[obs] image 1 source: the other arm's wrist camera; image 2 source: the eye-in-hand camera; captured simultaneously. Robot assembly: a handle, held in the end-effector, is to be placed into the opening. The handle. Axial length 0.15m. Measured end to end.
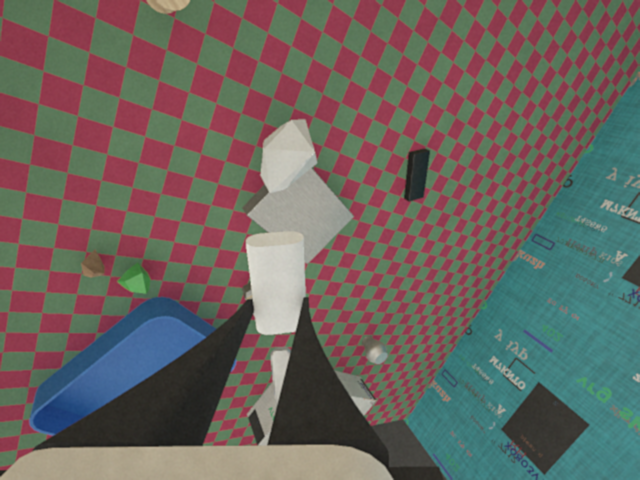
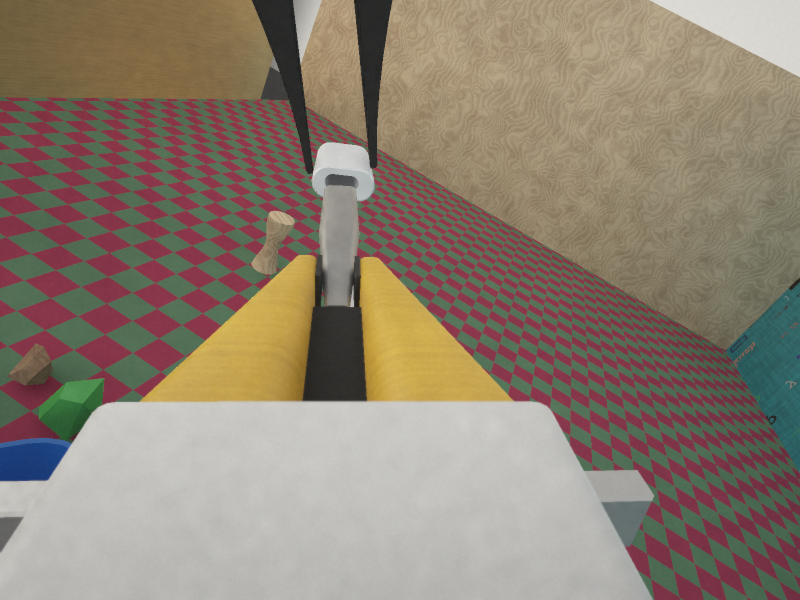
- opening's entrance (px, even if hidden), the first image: [280, 325]
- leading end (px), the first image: [281, 348]
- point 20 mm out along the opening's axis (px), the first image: [282, 349]
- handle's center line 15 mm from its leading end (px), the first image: [282, 365]
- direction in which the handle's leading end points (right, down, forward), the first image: [-0.01, -0.89, -0.46]
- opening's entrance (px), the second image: [341, 182]
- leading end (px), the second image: [340, 189]
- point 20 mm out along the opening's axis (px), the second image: [341, 194]
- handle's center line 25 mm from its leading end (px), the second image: [339, 206]
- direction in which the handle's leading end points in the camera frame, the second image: [-0.09, -0.49, 0.87]
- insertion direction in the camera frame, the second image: [-0.09, -0.48, 0.87]
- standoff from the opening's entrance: 17.4 mm
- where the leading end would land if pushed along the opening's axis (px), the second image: [340, 179]
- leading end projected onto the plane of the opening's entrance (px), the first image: [279, 327]
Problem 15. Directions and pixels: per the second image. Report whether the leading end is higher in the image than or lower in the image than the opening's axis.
higher
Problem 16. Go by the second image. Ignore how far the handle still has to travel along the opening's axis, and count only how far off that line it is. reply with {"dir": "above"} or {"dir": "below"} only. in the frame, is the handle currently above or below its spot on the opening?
{"dir": "above"}
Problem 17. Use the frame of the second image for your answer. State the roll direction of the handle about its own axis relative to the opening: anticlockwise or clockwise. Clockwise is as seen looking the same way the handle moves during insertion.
anticlockwise
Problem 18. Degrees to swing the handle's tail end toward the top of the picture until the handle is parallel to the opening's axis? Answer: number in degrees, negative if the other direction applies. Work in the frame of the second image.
0.7
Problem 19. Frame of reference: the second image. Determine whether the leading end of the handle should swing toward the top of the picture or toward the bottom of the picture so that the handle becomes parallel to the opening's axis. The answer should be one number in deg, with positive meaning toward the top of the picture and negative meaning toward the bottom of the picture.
-0.7
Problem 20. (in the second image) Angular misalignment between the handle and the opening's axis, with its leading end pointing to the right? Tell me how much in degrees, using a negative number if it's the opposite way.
0.2
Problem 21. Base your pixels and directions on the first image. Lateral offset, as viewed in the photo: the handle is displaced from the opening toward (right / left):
Left
